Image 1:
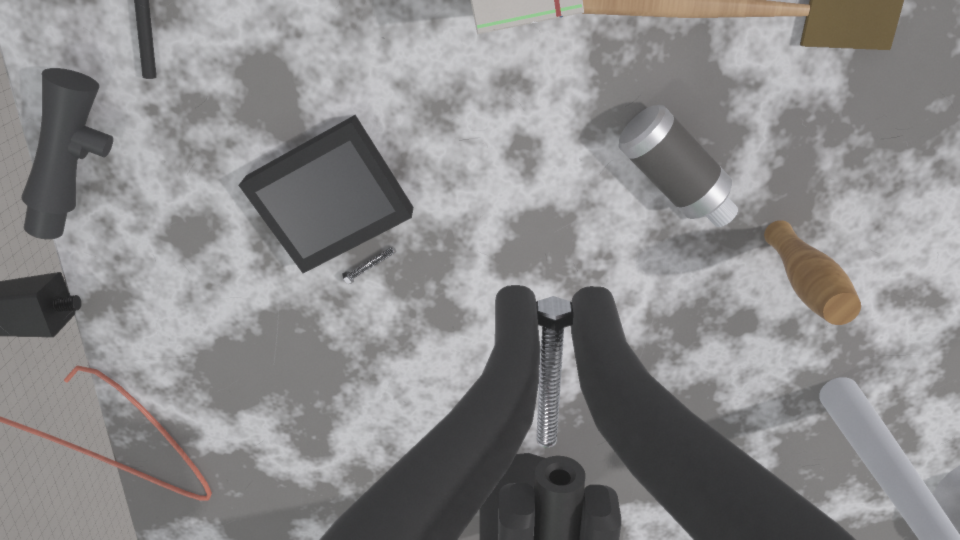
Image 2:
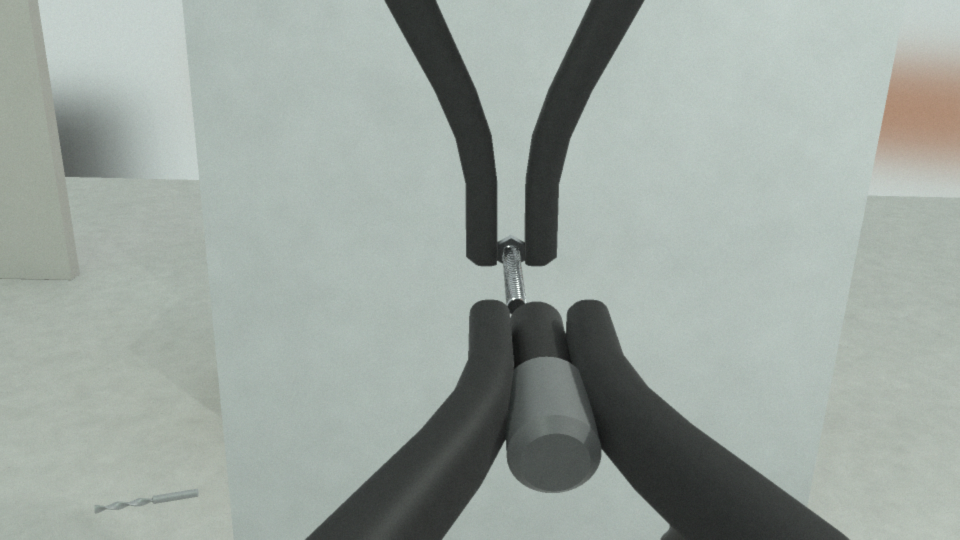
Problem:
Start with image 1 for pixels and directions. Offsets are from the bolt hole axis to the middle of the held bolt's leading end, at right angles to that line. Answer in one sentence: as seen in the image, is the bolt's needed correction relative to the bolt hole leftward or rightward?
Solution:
Its needed correction is rightward.

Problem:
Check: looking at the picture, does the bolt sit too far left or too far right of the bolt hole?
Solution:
Too far left
